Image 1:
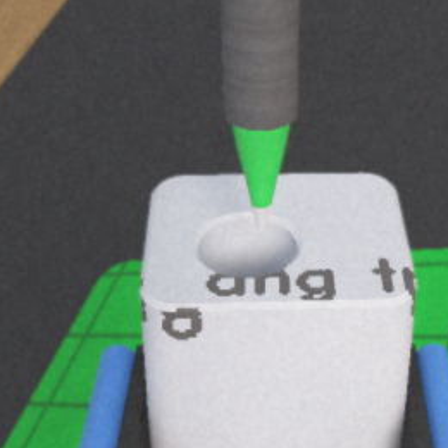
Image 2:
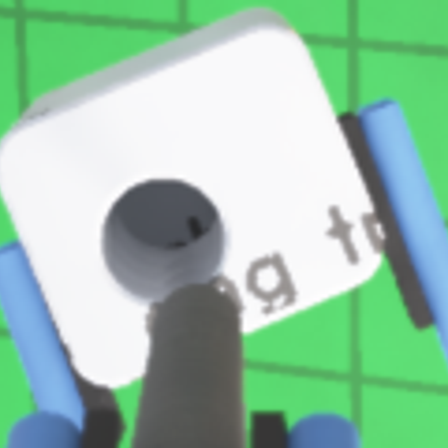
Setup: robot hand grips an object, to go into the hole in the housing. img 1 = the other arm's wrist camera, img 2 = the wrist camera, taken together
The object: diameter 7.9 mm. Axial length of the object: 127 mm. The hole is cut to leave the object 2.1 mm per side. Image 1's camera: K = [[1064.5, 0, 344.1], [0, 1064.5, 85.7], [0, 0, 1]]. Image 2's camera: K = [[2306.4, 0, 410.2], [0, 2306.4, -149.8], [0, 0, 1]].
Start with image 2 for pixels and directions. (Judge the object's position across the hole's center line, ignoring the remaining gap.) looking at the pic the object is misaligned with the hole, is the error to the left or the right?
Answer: to the right

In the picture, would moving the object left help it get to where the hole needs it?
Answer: Yes

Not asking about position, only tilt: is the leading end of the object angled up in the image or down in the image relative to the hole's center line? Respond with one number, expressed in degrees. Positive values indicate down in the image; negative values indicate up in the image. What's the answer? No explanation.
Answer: 0

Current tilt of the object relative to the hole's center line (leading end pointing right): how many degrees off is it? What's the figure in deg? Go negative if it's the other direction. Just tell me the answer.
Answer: 1

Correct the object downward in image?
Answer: No

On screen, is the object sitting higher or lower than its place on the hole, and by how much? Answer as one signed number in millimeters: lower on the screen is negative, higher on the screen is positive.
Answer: -4.6 mm

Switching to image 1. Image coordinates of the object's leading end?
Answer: (261, 230)

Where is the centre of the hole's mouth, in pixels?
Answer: (247, 243)

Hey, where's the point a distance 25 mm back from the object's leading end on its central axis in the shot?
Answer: (260, 36)

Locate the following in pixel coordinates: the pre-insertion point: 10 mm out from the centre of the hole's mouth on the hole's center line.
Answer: (247, 175)

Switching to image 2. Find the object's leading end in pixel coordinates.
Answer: (200, 297)

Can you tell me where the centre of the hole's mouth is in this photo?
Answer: (162, 240)

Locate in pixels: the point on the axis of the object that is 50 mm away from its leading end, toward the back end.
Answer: (191, 415)

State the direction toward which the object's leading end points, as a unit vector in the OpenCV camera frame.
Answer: [-0.08, 0.02, 1.00]

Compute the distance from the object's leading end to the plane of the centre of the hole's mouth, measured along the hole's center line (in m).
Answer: 0.0061 m

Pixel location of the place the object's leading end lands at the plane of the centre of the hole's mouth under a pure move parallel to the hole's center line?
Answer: (200, 287)

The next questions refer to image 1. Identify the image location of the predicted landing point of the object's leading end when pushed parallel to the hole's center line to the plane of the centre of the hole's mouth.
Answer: (261, 272)
